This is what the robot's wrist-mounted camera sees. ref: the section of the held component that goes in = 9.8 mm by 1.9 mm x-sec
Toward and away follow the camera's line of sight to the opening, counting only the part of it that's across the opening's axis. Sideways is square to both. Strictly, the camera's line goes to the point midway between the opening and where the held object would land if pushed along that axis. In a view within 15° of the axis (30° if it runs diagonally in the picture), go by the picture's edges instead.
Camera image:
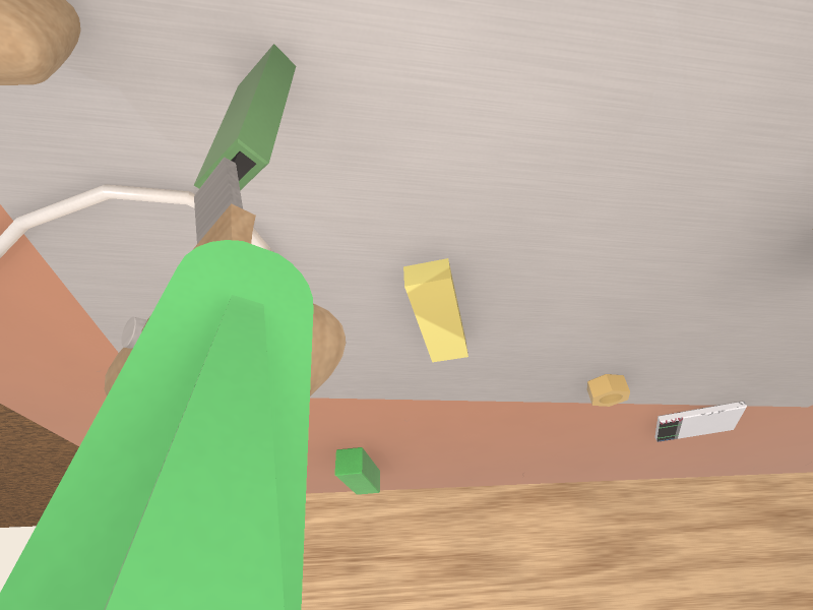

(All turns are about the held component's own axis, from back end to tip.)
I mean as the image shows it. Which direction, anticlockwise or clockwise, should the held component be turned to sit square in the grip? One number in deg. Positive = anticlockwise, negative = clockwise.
18
